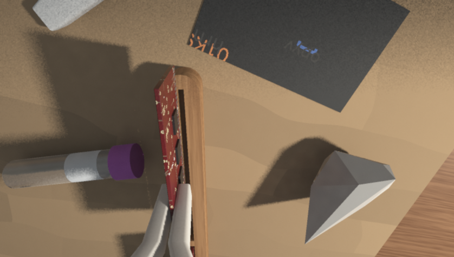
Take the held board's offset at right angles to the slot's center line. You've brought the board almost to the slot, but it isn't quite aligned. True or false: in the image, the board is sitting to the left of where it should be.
True
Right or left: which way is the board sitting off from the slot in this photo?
left
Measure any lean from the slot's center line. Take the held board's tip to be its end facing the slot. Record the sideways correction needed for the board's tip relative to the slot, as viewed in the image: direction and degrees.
Right, 2°
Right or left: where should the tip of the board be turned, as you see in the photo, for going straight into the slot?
right
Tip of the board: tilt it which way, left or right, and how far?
2° to the right
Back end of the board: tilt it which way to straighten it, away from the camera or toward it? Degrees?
Away from the camera, 2°
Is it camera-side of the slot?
Yes.
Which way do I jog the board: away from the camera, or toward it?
away
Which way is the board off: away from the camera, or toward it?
toward
